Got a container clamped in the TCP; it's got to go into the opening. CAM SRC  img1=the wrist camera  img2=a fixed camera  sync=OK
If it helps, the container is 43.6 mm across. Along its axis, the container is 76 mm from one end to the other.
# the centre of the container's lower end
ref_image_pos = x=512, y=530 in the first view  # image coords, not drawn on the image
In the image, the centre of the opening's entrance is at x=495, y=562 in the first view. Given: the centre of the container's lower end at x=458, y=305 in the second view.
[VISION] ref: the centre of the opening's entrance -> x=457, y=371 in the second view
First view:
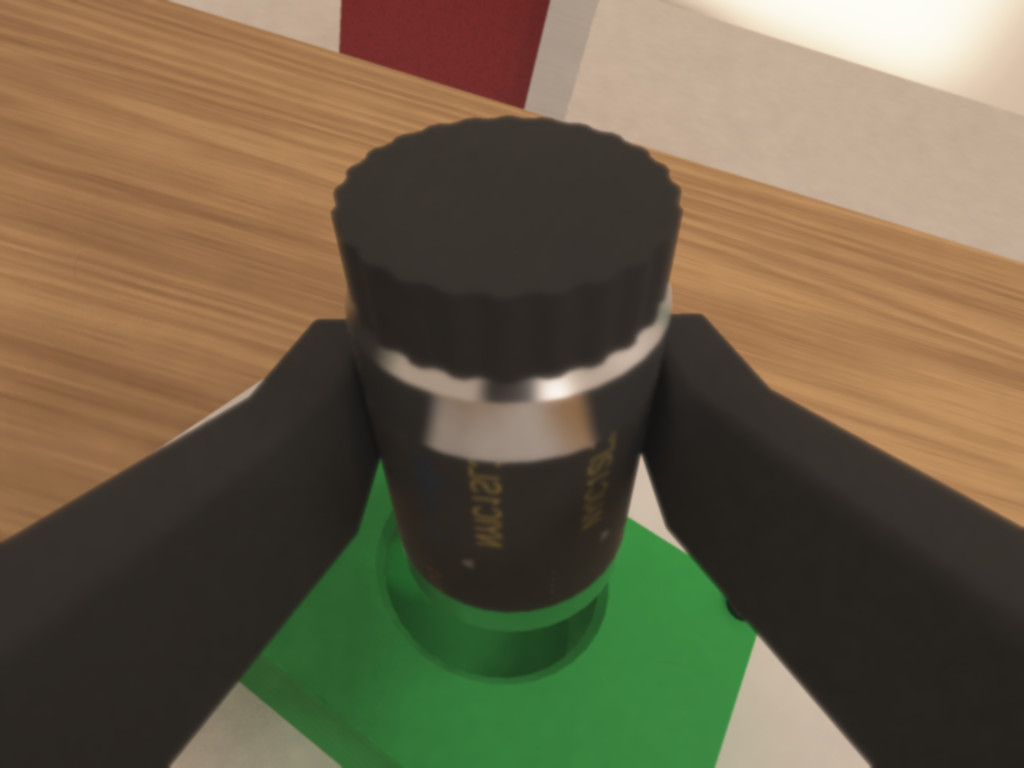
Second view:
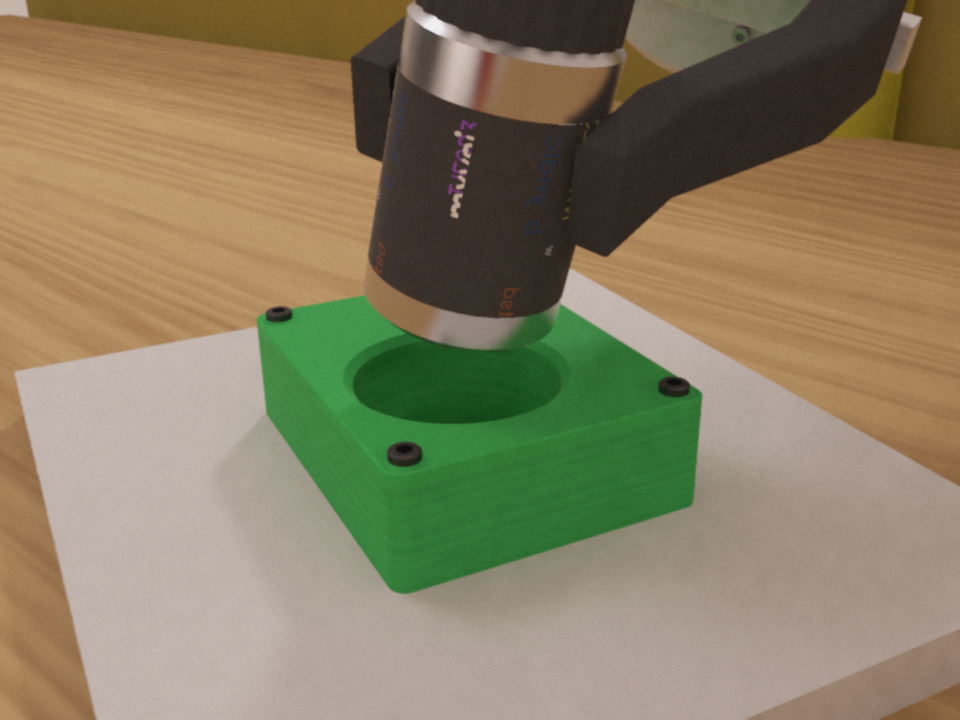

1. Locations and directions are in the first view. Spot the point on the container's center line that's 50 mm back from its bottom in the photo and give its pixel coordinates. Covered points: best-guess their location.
x=509, y=348
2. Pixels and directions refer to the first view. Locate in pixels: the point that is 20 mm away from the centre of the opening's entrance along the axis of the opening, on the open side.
x=516, y=512
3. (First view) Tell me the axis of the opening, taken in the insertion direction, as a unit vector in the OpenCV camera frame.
[-0.22, 0.69, 0.69]
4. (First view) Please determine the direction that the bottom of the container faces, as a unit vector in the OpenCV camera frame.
[0.01, 0.70, 0.72]
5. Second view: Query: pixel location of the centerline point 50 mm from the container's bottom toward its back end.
x=505, y=88
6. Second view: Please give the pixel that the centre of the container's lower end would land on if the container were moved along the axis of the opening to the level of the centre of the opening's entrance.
x=460, y=368
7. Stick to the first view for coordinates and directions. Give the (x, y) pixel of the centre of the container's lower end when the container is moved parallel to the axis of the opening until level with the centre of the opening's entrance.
x=496, y=568
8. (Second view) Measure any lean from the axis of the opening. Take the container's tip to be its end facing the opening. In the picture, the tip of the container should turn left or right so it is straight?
right
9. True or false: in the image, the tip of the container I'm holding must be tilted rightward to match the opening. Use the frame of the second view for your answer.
True
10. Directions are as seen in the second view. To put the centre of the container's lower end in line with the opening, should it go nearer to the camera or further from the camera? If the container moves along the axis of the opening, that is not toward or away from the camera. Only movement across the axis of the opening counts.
nearer
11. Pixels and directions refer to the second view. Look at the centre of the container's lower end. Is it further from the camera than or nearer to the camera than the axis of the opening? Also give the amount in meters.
further, 0.0012 m
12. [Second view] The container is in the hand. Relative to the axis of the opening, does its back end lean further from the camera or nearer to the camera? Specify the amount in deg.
nearer, 7 deg
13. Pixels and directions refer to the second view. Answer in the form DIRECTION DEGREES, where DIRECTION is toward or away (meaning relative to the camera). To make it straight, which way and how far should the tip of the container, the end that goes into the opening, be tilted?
toward 7
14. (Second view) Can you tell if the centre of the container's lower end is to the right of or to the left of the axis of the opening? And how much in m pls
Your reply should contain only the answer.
right, 0.0007 m
